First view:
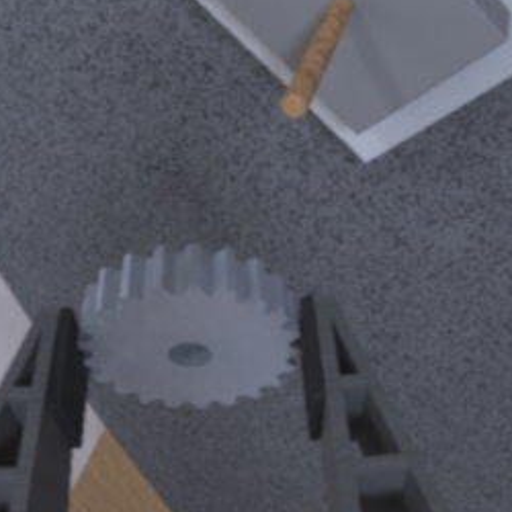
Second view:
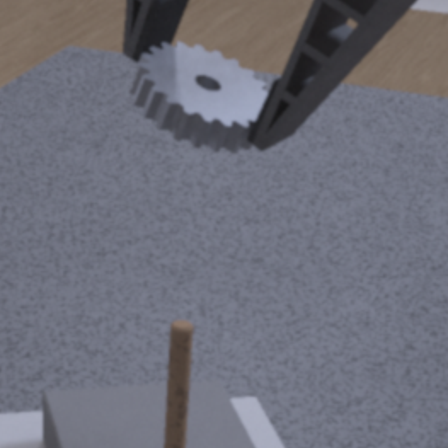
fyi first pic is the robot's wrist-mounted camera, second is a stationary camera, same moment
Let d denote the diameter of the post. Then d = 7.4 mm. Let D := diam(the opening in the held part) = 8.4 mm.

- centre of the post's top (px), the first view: (292, 108)
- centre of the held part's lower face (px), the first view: (190, 314)
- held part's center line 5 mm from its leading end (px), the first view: (190, 335)
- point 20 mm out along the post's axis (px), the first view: (269, 156)
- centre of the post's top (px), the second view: (182, 323)
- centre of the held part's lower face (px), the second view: (196, 109)
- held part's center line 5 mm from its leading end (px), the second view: (202, 95)
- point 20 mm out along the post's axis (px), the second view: (185, 266)
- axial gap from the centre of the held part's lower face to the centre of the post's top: 70.7 mm
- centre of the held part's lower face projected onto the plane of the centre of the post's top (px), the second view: (184, 322)
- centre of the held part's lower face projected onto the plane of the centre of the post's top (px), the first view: (292, 105)
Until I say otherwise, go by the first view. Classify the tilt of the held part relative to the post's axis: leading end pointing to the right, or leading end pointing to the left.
left
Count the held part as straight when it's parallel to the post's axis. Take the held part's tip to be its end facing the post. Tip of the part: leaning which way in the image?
Left
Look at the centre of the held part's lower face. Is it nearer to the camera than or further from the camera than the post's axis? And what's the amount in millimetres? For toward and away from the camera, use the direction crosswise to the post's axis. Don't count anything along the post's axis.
nearer, 1.1 mm
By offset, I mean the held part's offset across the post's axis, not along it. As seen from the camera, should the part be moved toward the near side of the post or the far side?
far
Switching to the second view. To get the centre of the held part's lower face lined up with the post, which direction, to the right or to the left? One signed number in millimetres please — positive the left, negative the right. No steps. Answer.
0.7
